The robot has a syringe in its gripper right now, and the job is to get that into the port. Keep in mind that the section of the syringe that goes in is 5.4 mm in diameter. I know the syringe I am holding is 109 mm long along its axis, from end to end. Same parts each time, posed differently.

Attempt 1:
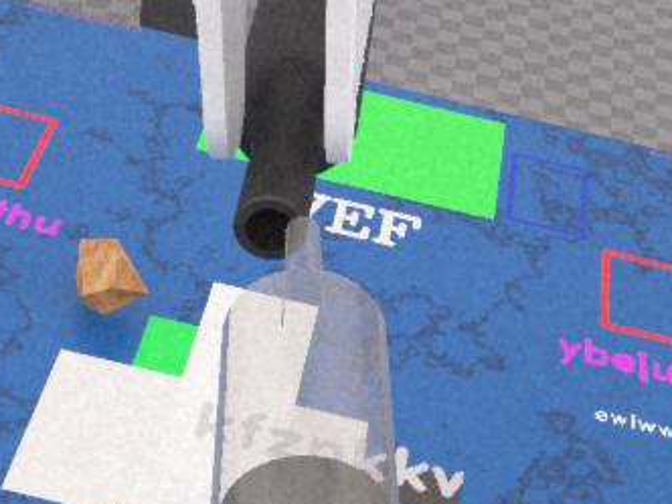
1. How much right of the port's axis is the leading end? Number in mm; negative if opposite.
+4.4

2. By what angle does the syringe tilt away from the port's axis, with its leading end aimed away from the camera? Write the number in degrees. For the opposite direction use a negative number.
+2

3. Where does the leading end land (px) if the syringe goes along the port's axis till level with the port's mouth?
(304, 226)

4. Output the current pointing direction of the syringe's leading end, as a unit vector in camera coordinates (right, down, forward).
[0.02, -0.72, 0.69]

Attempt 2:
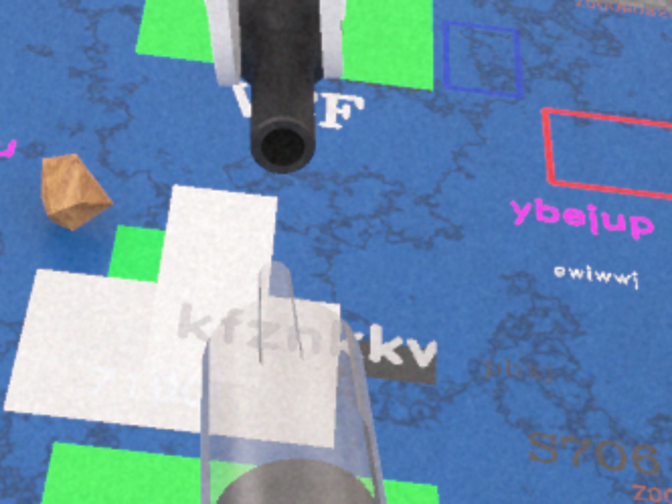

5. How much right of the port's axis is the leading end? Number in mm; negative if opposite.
-1.1

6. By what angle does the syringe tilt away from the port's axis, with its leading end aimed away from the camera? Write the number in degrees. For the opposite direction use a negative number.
+12

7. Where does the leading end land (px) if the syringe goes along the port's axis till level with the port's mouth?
(275, 145)

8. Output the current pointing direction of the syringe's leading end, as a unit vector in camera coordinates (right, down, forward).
[-0.03, -0.65, 0.76]

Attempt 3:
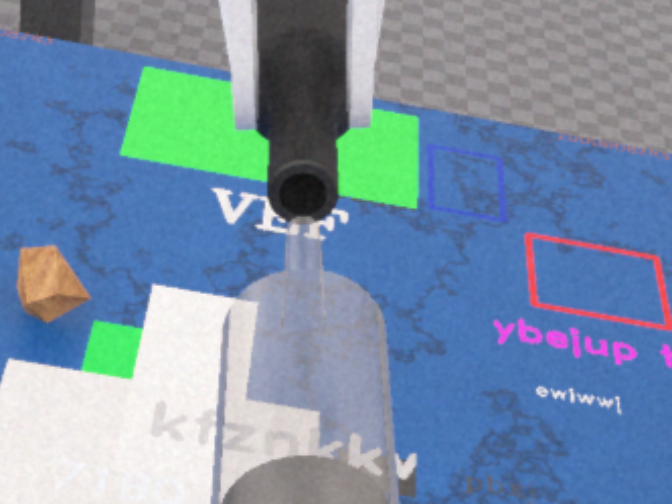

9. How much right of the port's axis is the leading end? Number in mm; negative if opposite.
0.0

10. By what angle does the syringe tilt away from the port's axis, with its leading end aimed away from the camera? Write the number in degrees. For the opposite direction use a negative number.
0

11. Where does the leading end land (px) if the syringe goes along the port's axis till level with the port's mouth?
(303, 194)

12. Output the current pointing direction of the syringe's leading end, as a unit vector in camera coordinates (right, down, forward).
[0.02, -0.72, 0.69]
